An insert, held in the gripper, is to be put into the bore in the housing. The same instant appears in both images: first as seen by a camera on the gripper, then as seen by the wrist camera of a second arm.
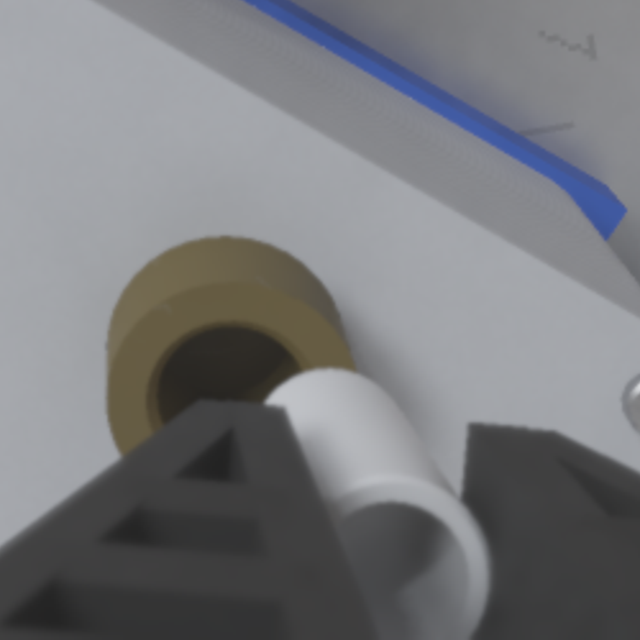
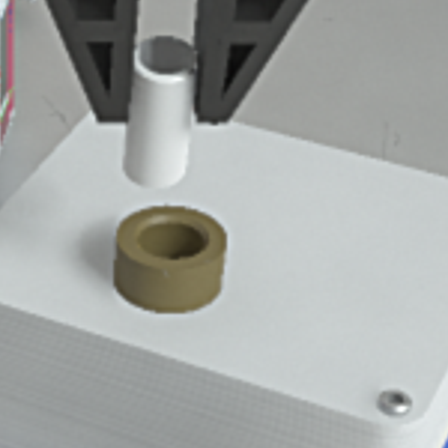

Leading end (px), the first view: (331, 449)
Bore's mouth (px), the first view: (232, 402)
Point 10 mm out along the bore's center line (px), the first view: (241, 466)
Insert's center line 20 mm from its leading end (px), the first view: (384, 559)
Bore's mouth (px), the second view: (171, 236)
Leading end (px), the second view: (154, 165)
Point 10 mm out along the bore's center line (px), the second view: (176, 189)
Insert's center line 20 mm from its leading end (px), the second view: (163, 71)
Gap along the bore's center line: 18.8 mm
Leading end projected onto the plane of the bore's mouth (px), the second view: (146, 257)
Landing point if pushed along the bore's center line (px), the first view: (301, 330)

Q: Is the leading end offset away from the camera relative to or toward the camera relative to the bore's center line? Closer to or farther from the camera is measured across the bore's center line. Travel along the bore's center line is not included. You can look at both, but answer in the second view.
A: Toward

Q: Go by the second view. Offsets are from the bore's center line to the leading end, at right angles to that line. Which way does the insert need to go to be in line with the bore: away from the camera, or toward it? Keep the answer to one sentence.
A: It needs to go away from the camera.

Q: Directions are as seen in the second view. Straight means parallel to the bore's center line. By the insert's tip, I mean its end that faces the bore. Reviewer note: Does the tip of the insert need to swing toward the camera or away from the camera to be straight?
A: The tip needs to swing 12° toward the camera.

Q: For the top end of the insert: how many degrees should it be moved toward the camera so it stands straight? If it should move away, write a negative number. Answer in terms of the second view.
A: -12°

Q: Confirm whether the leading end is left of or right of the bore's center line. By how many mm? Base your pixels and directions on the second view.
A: Left, 4.2 mm

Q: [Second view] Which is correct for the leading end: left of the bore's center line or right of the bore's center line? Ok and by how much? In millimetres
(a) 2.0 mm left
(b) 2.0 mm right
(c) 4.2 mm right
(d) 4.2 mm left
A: d

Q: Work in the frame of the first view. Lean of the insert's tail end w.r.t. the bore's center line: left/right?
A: Right

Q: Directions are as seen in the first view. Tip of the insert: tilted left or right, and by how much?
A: Left by 3°
